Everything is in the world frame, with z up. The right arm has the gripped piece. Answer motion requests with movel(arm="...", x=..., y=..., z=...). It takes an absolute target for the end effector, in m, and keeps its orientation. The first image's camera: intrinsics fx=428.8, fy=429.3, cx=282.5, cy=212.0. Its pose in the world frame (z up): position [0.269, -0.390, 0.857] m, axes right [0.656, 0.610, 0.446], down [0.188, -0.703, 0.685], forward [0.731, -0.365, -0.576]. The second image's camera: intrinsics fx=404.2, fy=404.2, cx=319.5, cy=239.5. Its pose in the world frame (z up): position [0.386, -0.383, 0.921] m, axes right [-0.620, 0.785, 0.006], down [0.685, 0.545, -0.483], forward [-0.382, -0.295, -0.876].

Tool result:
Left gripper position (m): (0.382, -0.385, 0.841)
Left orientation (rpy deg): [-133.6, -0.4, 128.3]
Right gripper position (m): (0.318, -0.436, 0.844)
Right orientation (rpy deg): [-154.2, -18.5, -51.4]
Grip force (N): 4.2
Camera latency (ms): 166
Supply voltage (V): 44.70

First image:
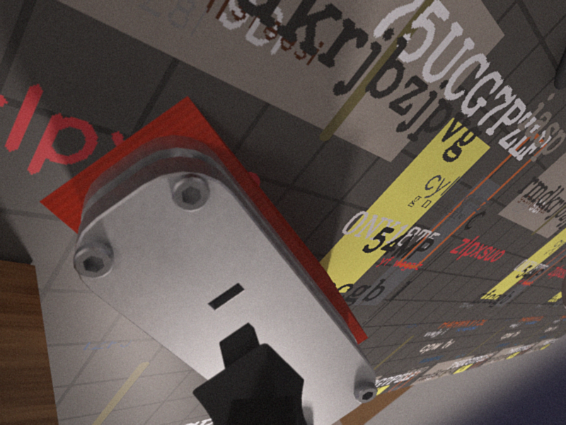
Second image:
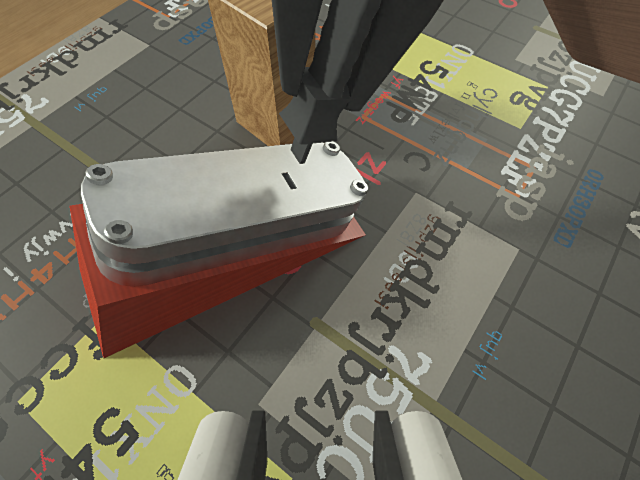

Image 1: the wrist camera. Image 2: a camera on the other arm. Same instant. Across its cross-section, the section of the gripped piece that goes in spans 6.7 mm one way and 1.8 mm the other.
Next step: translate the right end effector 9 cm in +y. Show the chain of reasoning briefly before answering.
Now at (0.318, -0.436, 0.844)
Move by (0.000, 0.090, 0.000)
x: 0.318 + 0.000 = 0.318
y: -0.436 + 0.090 = -0.346
z: 0.844 + 0.000 = 0.844
So: movel(arm="right", x=0.318, y=-0.346, z=0.844)

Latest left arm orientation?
[-133.6, -0.4, 128.3]

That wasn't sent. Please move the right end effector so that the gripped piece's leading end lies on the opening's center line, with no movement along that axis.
movel(arm="right", x=0.318, y=-0.436, z=0.844)
